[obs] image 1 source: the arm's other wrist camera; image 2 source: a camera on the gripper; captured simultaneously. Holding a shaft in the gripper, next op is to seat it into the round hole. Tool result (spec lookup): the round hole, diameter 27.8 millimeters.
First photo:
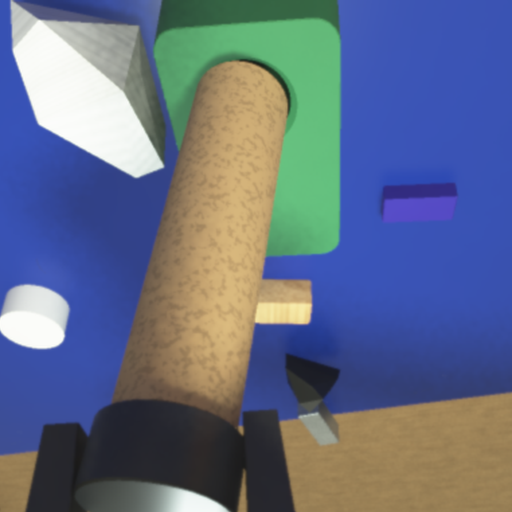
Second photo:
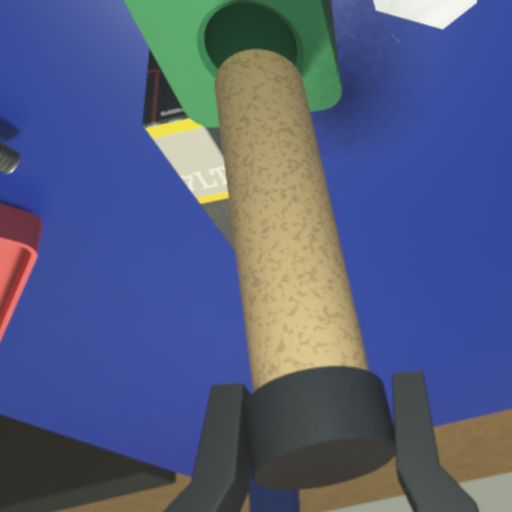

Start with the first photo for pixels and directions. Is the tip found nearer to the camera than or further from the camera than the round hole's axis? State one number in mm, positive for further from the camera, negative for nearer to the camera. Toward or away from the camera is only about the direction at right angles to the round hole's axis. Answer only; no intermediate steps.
-7

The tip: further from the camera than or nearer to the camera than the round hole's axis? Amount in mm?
Nearer, 7 mm

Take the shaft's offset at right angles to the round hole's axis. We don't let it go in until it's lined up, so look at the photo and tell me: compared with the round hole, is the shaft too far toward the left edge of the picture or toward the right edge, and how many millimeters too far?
Toward the left edge, 1 mm

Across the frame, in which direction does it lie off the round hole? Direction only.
left

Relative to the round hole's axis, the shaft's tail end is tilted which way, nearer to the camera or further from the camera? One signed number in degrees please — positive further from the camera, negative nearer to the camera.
1

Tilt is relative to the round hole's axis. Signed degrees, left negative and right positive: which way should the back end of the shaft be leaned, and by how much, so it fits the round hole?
+6°

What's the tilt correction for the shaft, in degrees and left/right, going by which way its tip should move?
6° left
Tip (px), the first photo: [241, 105]
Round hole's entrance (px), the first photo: [246, 106]
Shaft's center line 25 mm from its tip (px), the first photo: [229, 164]
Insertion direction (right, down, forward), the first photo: [0.01, -0.87, 0.49]
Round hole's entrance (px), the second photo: [251, 51]
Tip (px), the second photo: [260, 90]
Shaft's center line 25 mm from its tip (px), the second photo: [270, 146]
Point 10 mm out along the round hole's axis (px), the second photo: [252, 73]
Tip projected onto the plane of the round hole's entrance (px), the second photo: [259, 71]
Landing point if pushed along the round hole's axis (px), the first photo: [242, 86]

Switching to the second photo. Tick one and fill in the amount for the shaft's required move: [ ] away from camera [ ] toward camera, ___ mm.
Toward camera, 6 mm
